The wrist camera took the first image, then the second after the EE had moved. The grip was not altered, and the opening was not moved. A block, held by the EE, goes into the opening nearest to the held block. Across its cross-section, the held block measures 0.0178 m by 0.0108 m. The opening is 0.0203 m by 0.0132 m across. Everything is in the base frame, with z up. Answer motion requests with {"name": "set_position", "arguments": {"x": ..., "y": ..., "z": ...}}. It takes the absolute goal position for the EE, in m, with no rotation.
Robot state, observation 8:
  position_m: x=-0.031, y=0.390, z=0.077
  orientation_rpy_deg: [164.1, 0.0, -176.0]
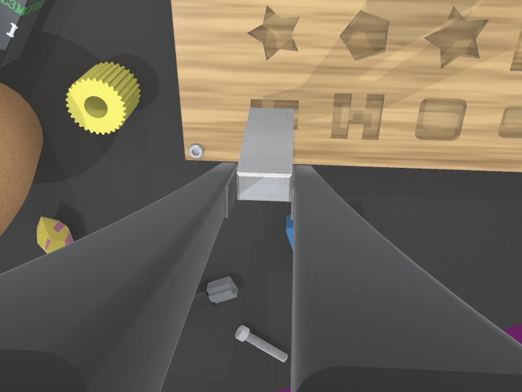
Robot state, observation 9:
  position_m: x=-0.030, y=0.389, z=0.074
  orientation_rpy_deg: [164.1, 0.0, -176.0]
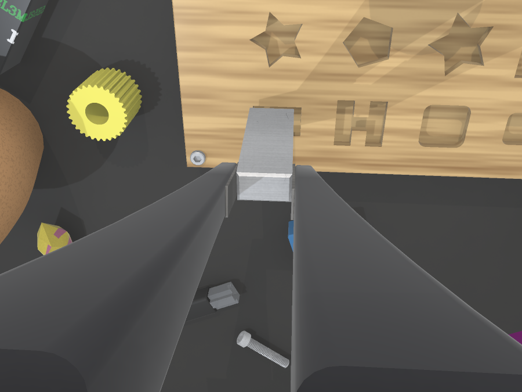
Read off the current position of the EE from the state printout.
x=-0.030, y=0.389, z=0.074
